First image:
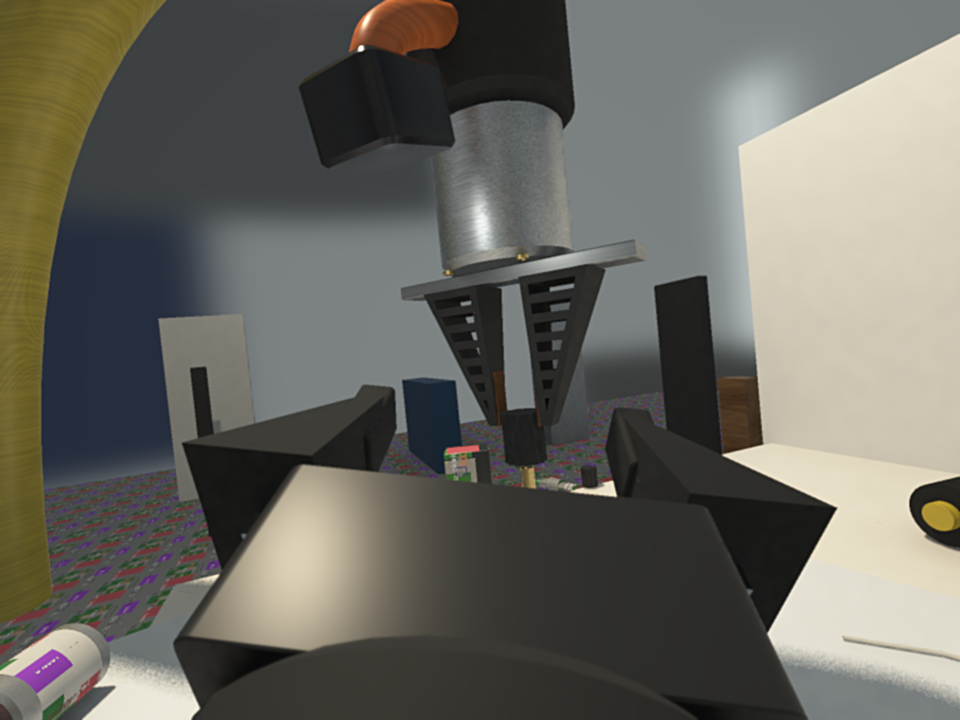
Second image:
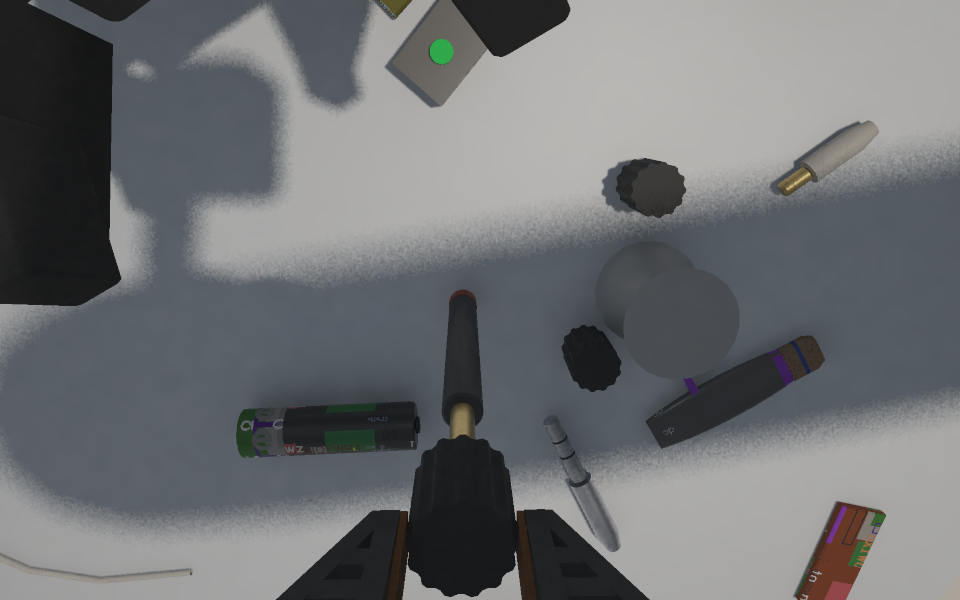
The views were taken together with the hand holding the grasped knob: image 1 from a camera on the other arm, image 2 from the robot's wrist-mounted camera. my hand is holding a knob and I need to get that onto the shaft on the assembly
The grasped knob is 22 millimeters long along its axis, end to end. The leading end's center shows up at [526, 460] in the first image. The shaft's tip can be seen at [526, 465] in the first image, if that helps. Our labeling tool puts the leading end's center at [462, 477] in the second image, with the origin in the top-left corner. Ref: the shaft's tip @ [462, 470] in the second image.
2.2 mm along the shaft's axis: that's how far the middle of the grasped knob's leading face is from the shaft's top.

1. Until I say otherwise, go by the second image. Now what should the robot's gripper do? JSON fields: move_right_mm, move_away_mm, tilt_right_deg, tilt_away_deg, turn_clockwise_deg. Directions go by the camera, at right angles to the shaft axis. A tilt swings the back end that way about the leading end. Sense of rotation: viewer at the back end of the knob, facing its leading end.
{"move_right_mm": 0.0, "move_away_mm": 0.0, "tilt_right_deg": 0, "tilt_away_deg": 0, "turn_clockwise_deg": 0}

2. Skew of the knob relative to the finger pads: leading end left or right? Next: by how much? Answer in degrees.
0.0 degrees

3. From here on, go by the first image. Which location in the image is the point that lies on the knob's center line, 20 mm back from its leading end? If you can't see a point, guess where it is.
[521, 414]

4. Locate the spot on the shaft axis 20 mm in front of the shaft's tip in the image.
[522, 419]

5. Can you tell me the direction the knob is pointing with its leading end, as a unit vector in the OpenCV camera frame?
[0.10, 0.99, 0.03]

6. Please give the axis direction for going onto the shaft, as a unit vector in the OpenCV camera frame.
[0.10, 0.99, 0.02]

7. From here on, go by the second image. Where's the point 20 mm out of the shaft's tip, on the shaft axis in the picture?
[462, 535]

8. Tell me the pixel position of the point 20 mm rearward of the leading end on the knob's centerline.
[462, 544]

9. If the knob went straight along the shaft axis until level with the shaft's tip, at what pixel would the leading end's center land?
[462, 471]

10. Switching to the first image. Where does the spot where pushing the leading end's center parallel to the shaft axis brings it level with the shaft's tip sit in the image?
[526, 465]

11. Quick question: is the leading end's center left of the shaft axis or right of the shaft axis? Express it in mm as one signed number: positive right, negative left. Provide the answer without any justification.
0.0

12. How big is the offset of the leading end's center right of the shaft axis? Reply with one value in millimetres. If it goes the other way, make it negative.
0.0
